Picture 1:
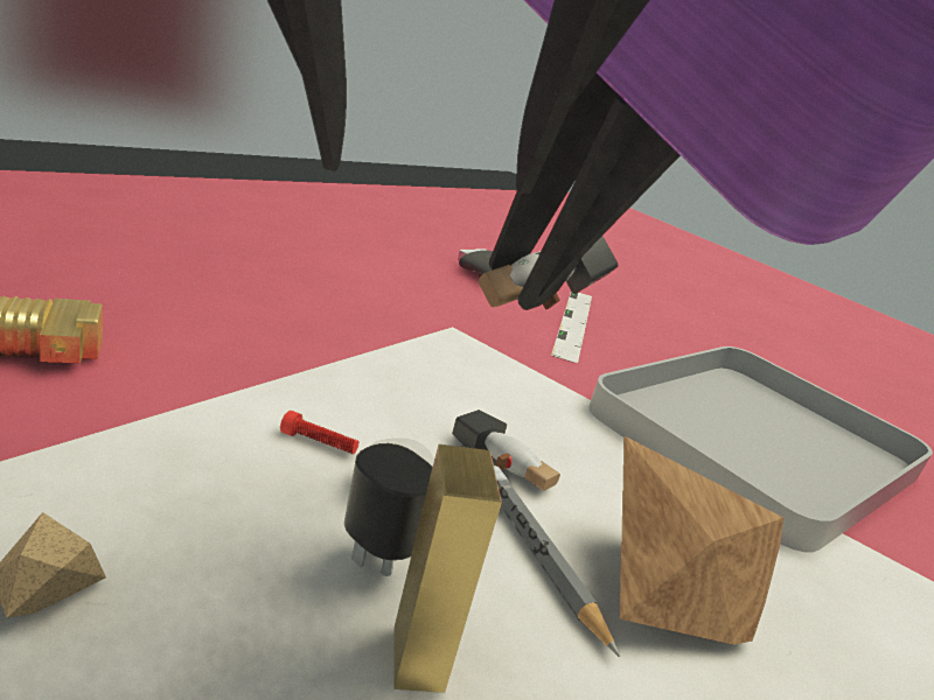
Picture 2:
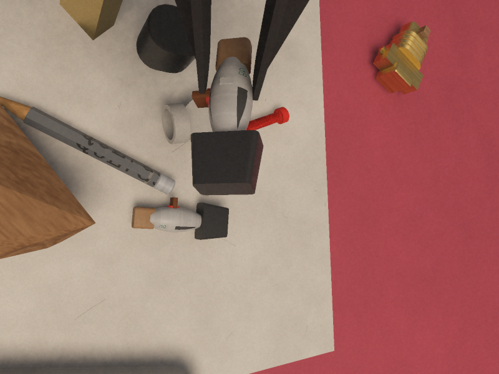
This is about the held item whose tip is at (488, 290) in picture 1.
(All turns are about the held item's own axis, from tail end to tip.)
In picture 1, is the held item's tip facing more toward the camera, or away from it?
Toward
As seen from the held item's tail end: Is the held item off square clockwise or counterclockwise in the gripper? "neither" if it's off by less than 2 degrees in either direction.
Counterclockwise
